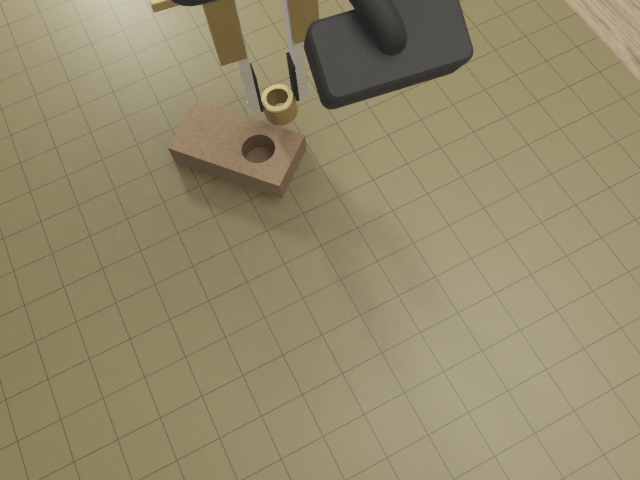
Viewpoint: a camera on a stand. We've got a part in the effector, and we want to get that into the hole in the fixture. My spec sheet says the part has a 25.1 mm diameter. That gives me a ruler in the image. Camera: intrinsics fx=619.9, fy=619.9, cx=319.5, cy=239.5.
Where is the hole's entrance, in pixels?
(258, 148)
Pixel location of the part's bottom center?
(281, 111)
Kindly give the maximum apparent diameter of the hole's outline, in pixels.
34 px
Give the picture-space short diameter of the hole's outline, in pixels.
28 px
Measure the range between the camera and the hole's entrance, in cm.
47.5 cm
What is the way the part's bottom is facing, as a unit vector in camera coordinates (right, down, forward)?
[0.12, 0.39, 0.91]
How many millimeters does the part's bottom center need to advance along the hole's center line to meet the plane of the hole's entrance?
10.6 mm
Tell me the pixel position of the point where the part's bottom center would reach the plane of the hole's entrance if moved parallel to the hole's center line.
(282, 119)
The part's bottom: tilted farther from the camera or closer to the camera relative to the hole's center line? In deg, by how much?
0 deg
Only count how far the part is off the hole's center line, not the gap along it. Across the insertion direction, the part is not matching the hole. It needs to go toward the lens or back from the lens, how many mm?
Toward the lens, 21.1 mm.
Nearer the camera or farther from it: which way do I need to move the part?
Nearer the camera.
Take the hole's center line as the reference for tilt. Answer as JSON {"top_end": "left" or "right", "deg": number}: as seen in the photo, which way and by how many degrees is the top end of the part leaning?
{"top_end": "left", "deg": 4}
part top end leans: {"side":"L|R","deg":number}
{"side":"L","deg":4}
